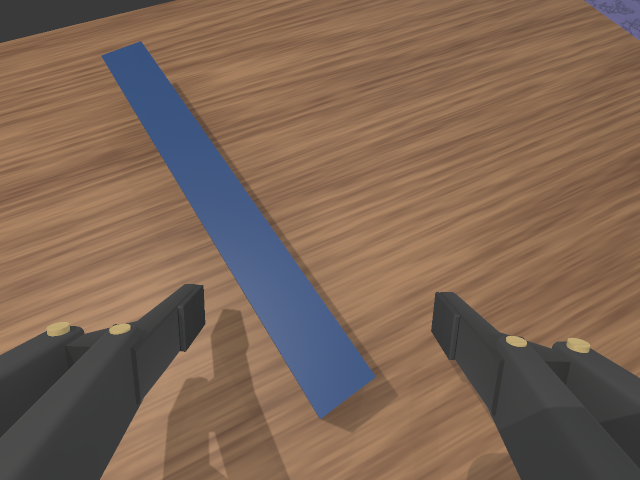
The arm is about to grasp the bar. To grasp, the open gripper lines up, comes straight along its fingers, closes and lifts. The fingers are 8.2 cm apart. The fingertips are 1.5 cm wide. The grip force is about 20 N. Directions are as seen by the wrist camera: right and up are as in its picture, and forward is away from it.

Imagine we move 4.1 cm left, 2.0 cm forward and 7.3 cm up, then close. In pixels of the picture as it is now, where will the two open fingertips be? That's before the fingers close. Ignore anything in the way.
(122, 120) and (319, 126)

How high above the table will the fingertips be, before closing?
3.5 cm

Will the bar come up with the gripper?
No.

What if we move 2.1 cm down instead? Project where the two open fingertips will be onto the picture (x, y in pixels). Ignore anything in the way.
(204, 363) and (432, 370)

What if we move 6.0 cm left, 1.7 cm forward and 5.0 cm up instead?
(72, 174) and (273, 180)
